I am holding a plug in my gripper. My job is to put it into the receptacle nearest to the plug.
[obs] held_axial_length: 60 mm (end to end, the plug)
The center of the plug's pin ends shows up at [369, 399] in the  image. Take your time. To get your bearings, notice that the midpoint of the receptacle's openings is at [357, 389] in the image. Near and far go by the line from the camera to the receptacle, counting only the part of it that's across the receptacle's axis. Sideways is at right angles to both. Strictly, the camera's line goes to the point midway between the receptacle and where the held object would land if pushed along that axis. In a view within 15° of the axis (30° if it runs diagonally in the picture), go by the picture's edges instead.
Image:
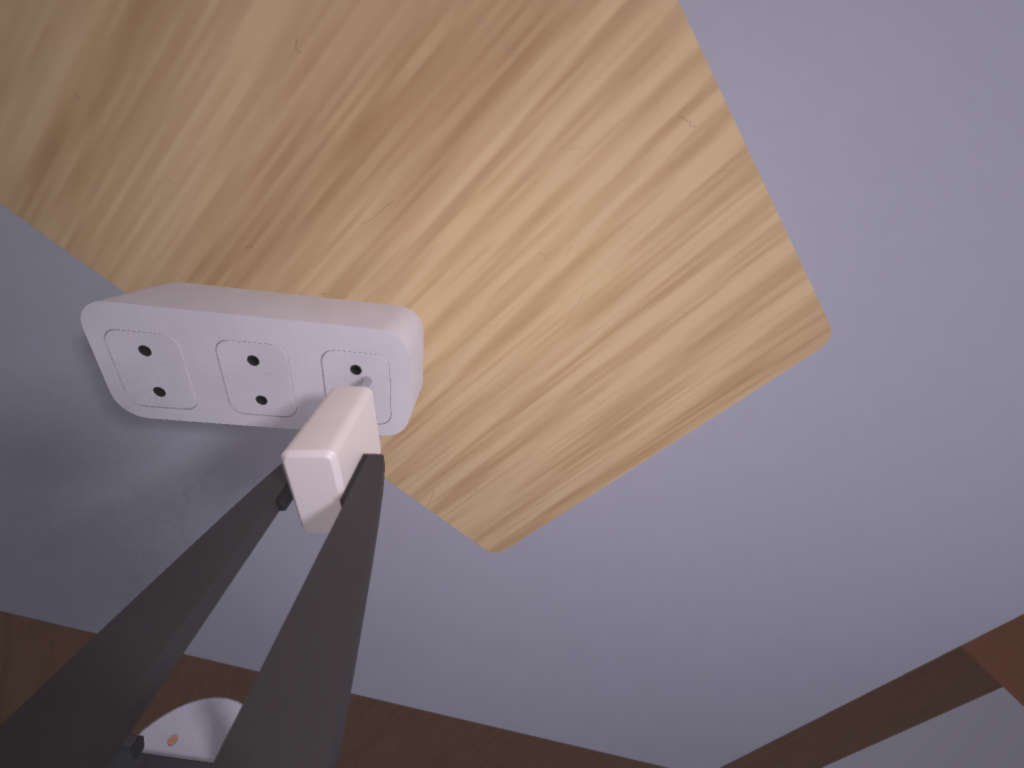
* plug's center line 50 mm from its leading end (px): [328, 475]
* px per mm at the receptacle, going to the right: 2.4
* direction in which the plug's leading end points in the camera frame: [-0.08, -0.45, 0.89]
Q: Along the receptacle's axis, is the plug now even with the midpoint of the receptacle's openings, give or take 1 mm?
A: yes
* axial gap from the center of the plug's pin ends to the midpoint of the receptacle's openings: 0 mm
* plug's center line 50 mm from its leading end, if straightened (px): [322, 475]
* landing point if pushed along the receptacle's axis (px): [369, 399]
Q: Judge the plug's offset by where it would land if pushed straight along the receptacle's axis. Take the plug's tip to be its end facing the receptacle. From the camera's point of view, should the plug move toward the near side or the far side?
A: Toward the near side.
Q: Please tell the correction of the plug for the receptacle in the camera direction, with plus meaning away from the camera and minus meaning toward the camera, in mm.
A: -1 mm
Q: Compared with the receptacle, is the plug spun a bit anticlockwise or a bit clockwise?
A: anticlockwise
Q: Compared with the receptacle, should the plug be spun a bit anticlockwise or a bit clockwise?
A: clockwise
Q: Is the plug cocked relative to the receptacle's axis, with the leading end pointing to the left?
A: yes
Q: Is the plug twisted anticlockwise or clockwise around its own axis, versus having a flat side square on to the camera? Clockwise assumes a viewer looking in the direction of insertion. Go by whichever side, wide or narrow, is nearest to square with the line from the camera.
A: anticlockwise
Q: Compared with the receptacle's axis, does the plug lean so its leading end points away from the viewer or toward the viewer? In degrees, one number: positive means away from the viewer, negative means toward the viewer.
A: 1
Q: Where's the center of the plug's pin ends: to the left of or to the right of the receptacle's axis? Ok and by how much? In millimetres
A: right, 7 mm
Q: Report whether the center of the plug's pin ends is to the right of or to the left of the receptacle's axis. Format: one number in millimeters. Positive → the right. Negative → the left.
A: 7
